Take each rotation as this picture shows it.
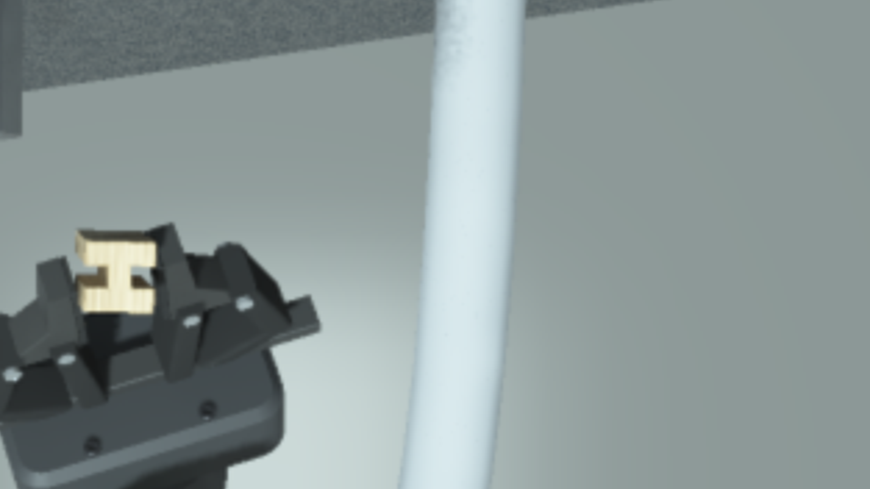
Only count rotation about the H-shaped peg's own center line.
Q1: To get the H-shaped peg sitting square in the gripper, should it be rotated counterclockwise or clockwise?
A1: Counterclockwise

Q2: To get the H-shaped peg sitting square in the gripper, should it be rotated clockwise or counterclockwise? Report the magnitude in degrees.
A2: 18 deg counterclockwise

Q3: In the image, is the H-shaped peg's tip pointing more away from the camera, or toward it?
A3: Toward
